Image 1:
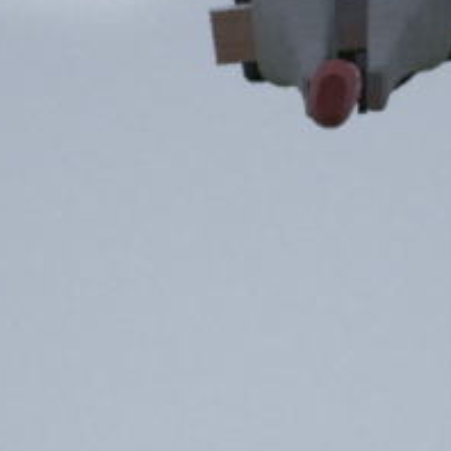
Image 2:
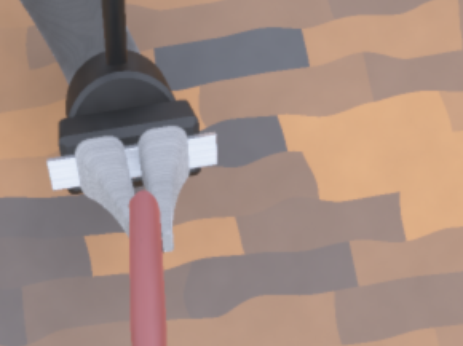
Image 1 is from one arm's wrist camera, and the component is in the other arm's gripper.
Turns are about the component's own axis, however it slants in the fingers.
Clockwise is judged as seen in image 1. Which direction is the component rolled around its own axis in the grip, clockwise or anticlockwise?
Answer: clockwise
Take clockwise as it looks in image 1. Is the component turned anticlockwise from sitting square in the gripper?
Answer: no
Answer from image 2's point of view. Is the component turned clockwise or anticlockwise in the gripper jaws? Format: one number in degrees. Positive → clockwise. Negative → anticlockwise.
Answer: -16
